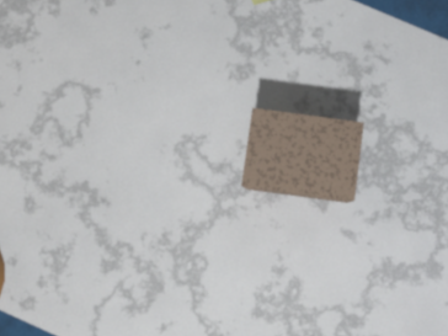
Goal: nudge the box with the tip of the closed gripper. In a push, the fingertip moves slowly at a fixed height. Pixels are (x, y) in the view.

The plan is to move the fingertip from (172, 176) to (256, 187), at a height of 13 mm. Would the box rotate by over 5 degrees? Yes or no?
Yes

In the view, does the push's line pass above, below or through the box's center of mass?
Below it

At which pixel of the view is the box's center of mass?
(302, 158)
